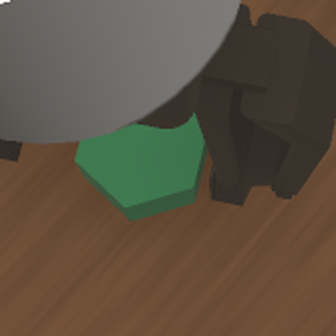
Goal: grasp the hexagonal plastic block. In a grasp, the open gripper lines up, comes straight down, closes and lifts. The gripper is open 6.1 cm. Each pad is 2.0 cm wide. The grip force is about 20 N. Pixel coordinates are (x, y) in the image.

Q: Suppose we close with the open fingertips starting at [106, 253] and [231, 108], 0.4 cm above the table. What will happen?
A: It's held firmly, and lifts cleanly.
